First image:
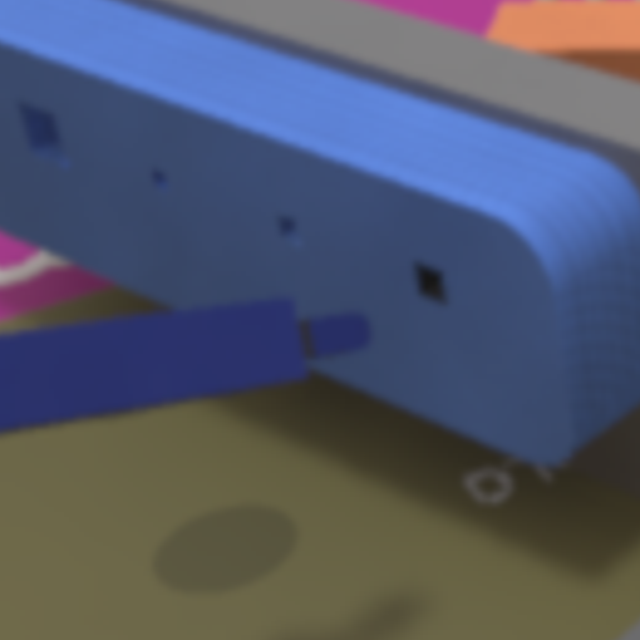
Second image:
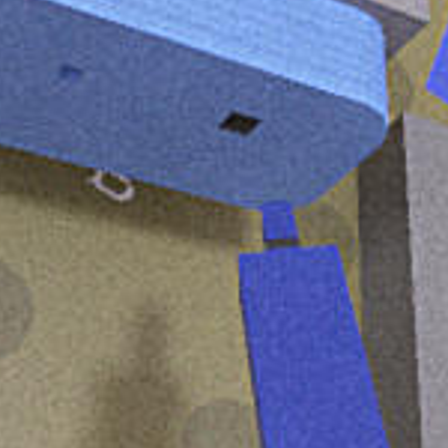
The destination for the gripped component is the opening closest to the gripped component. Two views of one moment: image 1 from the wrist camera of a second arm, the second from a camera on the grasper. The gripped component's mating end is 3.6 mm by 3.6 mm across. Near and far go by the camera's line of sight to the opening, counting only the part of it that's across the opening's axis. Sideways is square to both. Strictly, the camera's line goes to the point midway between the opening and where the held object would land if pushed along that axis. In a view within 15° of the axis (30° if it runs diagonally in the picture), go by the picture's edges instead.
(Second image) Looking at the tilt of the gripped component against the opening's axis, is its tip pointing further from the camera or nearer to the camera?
Further
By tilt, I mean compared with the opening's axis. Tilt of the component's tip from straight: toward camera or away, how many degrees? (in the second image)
Away, 20.0°
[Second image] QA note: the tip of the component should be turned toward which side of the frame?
Right
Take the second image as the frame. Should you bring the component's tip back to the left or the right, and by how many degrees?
The right, 7.3°
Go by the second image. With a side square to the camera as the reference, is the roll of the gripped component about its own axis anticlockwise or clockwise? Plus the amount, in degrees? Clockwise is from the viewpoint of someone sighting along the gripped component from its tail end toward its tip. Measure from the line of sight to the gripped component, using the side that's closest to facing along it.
Can't tell exactly from this view: probably between 45.0 deg clockwise and 2.0 deg clockwise. I'd look again from closer, or from another side.
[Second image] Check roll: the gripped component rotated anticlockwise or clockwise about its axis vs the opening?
Anticlockwise
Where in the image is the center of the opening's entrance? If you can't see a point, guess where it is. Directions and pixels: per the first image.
(430, 283)
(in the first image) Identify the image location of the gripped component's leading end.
(364, 330)
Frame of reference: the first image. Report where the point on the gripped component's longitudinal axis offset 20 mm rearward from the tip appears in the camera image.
(179, 358)
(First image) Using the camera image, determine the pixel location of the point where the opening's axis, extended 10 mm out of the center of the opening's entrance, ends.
(354, 328)
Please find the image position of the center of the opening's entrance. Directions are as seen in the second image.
(239, 123)
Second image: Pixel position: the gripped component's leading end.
(274, 206)
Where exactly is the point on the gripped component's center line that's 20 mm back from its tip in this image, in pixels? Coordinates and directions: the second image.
(298, 330)
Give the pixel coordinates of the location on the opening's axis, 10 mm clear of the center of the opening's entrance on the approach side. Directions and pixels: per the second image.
(237, 193)
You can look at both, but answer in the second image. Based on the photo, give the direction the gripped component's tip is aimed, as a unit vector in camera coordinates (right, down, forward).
[-0.19, -0.63, 0.76]
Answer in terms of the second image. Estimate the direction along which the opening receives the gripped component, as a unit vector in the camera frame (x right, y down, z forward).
[-0.03, -0.86, 0.51]
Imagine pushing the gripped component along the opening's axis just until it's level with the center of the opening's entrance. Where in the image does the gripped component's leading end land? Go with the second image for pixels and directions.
(274, 124)
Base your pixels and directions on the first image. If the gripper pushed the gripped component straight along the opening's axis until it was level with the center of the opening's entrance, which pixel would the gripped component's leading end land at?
(454, 276)
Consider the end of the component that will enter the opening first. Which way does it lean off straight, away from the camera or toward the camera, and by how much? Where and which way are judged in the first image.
Away from the camera, 11.3°
